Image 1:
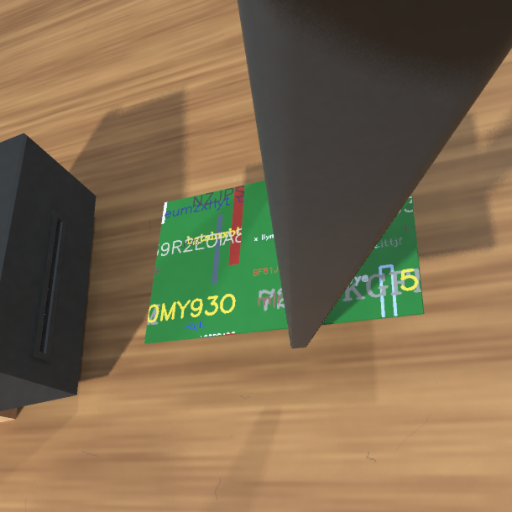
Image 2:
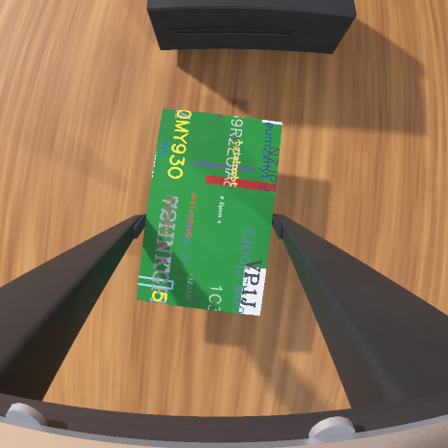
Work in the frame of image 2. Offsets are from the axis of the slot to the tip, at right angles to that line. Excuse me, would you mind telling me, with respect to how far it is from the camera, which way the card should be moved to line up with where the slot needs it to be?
Nearer the camera

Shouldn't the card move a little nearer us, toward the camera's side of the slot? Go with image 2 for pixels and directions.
Yes

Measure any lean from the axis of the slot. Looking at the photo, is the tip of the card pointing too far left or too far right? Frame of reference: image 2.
It's pointing too far right.

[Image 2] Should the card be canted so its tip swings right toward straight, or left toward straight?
Left

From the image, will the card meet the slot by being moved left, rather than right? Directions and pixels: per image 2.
No

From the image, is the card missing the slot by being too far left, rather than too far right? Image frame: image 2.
Yes

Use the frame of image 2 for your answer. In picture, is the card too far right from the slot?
No
